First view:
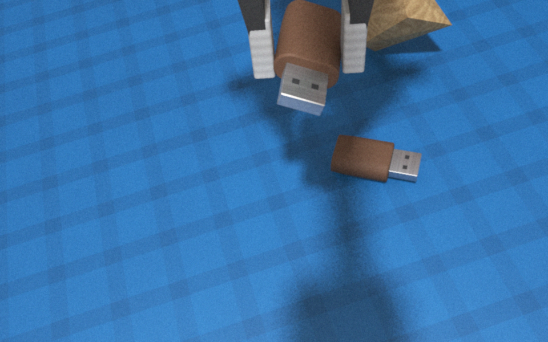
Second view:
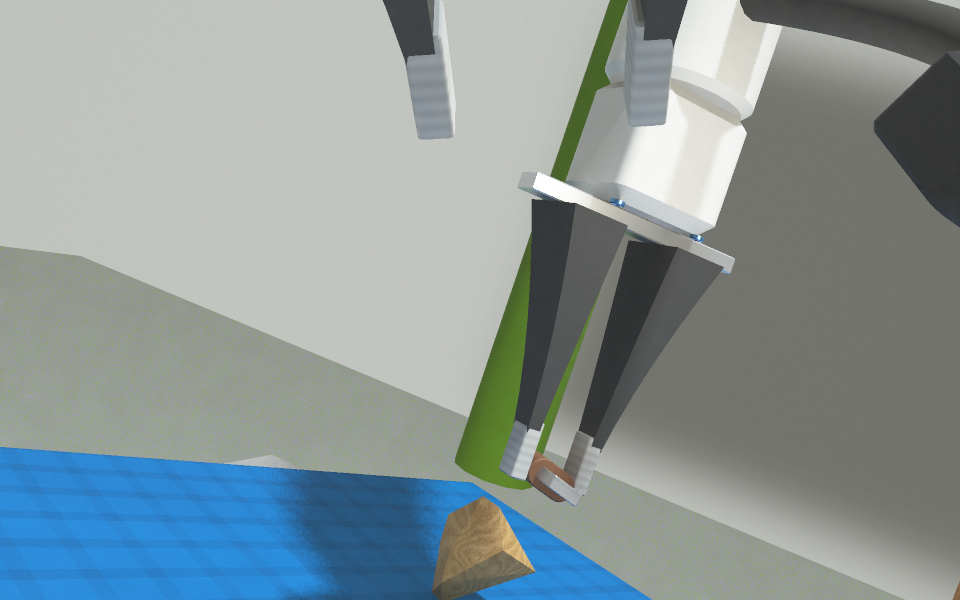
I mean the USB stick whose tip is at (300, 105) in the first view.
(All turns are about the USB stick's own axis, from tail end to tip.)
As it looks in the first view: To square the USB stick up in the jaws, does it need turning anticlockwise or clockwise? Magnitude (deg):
anticlockwise, 18°
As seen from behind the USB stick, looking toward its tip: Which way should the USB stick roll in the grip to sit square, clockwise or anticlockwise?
clockwise
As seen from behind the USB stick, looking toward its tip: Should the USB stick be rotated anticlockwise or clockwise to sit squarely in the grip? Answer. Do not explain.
clockwise
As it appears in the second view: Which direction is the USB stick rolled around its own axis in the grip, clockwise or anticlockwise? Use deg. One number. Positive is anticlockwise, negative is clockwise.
-18
